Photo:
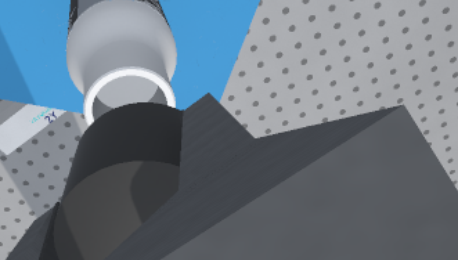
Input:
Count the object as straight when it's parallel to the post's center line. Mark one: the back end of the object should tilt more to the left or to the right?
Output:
right
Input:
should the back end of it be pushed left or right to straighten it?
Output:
right
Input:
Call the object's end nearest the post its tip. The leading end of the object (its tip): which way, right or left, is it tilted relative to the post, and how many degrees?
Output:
Right, 5°
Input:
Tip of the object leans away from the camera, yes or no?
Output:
Yes
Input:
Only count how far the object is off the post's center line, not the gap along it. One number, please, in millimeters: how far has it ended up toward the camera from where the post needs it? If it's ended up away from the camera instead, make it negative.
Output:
+1.1 mm
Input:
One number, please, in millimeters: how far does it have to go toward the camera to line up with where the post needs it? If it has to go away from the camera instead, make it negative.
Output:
-1.1 mm
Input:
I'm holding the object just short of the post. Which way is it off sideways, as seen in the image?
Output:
Right.
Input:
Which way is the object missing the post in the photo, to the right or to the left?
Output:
It's missing it to the right.
